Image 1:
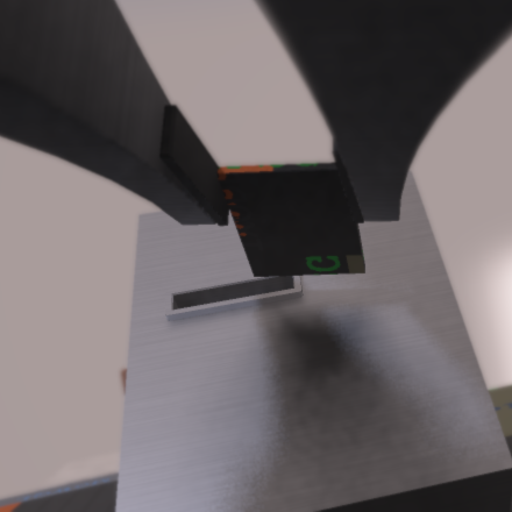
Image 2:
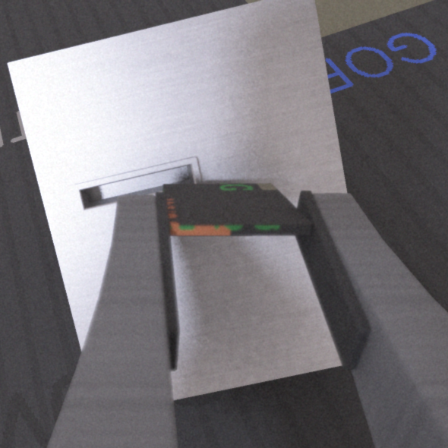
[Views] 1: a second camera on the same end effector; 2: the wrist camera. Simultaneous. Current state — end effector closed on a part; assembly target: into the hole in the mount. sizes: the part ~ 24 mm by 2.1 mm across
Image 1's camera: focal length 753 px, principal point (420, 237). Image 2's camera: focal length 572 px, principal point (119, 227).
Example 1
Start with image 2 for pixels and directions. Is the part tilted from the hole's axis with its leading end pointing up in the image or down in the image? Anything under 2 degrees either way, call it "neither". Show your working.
Leading end at (216, 187)
30 mm back along its center line: (238, 227)
If it were straight, that would be at (242, 205)
The difference has a component of 21.7 px down in the image
At about 5.76 px/mm, that's 21.7 / 5.76 = 3.8 mm
Its tail end leans asin(3.8 / 30) = 7° that way, so its leading end points up in the image
Answer: Up

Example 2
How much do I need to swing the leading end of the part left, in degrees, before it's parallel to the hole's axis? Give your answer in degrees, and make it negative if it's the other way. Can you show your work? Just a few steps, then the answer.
Leading end at (216, 187)
30 mm back along its center line: (238, 227)
If it were straight, that would be at (242, 205)
The difference has a component of 2.9 px left
At about 5.85 px/mm, that's 2.9 / 5.85 = 0.5 mm
Its tail end leans asin(0.5 / 30) = 1° that way, so its leading end points right
Answer: 1

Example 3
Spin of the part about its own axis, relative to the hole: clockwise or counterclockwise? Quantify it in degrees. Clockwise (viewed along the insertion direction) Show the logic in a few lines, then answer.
Across its leading end, its midline runs from (162, 188) to (271, 187)
Matched to the hole, that would run from (163, 199) to (270, 176)
So it's rolled about 12° clockwise
Answer: Clockwise, 12 degrees
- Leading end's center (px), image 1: (310, 271)
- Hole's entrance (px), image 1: (233, 290)
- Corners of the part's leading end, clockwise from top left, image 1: (255, 269), (365, 266), (365, 273), (254, 277)
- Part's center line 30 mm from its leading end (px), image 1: (284, 174)
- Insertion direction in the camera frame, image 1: [0.03, 0.73, 0.69]
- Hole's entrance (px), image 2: (137, 187)
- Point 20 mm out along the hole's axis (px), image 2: (138, 197)
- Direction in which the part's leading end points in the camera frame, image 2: [0.04, -0.29, 0.96]
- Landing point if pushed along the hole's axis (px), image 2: (213, 185)
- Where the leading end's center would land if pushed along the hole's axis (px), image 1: (313, 288)

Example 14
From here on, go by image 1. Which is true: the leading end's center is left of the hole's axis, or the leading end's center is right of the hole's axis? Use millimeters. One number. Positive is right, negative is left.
16.9

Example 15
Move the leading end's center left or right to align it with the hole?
Left

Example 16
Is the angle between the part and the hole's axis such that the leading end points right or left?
Right

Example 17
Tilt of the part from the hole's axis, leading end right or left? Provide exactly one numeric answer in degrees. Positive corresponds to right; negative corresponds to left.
3
